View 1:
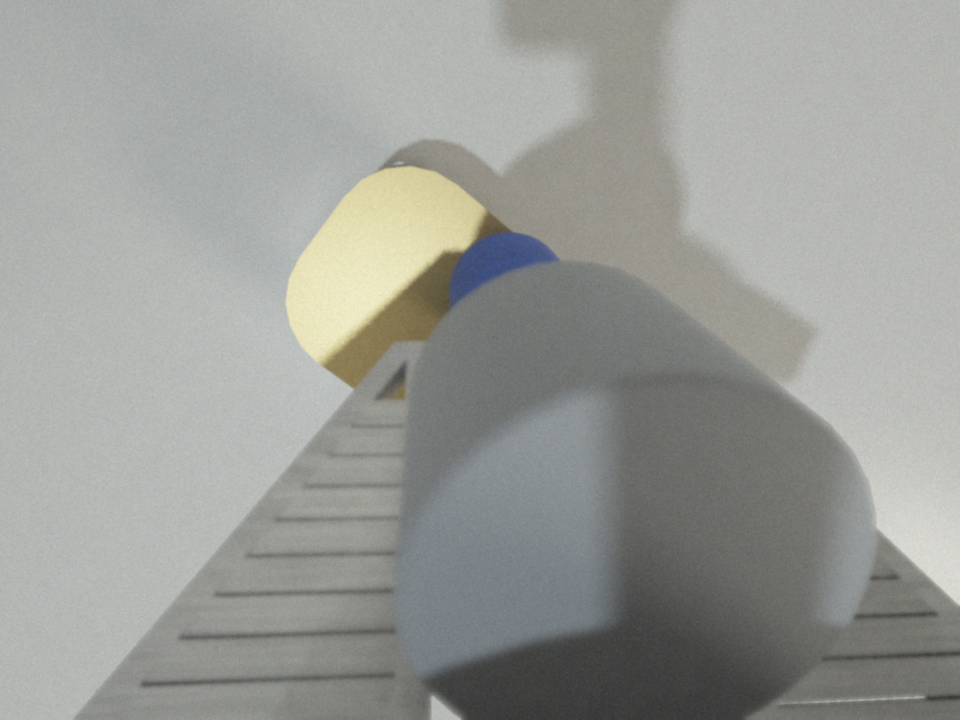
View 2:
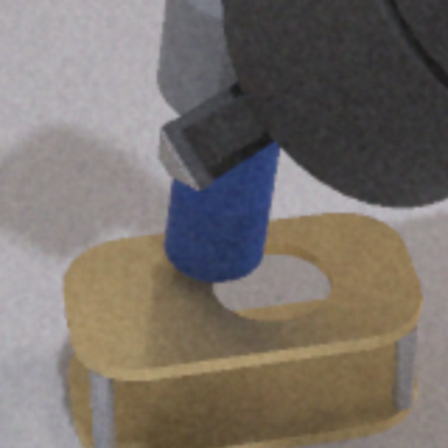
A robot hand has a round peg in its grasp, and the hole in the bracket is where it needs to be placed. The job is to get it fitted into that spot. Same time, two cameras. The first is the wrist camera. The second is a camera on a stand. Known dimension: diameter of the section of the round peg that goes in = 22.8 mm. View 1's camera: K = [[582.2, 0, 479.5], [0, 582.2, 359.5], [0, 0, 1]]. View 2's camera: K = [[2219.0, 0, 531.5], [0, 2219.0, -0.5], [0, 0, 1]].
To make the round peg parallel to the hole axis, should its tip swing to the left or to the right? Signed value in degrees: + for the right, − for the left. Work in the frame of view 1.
+2
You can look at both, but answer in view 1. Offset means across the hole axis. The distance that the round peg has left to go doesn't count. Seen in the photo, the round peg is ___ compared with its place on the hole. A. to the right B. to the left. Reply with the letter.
B
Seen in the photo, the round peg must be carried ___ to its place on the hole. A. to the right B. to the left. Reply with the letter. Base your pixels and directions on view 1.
A
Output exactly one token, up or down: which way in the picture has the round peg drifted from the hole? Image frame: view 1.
up
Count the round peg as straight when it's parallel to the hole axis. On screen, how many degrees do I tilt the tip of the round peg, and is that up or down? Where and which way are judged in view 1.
7°, down
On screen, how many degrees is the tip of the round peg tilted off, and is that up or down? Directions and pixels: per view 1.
7°, up
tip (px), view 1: x=507, y=291
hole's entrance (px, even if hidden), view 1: x=509, y=370
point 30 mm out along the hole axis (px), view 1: x=528, y=427
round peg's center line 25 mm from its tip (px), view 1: x=527, y=336
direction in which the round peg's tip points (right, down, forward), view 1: [-0.08, -0.39, 0.92]
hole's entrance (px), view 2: x=272, y=281
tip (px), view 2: x=214, y=247
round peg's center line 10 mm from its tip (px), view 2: x=218, y=215
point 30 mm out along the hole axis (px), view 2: x=273, y=176
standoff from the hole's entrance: 2 mm
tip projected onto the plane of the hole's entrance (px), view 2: x=214, y=252
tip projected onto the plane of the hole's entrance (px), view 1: x=507, y=290
